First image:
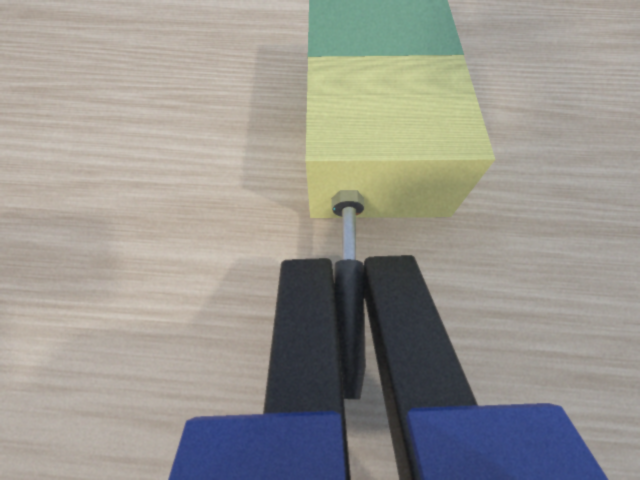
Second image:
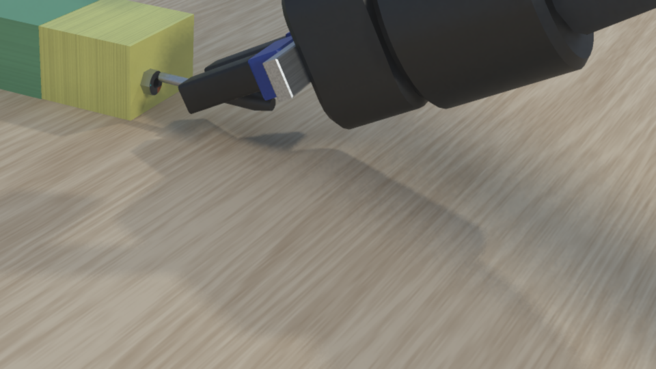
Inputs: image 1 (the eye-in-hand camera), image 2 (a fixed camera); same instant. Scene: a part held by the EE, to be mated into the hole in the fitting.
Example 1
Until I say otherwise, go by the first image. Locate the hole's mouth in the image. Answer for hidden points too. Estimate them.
[348, 209]
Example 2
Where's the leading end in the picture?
[349, 208]
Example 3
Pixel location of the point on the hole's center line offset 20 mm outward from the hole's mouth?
[350, 269]
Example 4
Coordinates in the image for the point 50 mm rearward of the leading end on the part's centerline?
[349, 392]
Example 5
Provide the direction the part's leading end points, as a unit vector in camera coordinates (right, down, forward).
[0.04, -0.91, 0.42]
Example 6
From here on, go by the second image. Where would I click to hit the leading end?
[159, 76]
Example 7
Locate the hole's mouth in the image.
[156, 83]
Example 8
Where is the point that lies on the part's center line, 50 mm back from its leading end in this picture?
[269, 103]
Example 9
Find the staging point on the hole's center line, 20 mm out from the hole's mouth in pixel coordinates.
[199, 93]
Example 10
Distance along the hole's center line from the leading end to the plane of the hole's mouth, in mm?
1.7 mm
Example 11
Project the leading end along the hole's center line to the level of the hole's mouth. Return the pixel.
[156, 75]
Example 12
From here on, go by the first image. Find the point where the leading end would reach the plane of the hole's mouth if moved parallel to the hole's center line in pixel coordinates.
[348, 204]
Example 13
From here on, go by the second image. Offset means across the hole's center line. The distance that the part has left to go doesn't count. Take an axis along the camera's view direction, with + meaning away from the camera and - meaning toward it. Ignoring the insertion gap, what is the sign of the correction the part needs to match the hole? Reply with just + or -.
+
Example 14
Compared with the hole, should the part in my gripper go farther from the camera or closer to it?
It should go farther from the camera.
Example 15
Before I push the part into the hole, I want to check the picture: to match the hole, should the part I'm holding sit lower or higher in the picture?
lower
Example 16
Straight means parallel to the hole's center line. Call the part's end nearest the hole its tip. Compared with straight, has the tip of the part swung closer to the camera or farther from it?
farther
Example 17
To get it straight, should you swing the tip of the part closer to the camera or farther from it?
closer
